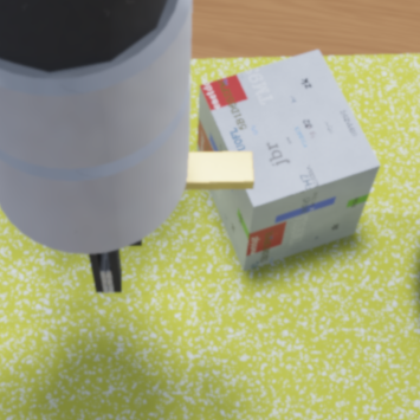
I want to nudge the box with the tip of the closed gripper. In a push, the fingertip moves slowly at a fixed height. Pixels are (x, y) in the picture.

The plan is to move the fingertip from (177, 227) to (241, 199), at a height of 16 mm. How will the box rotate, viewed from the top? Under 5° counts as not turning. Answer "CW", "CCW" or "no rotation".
no rotation
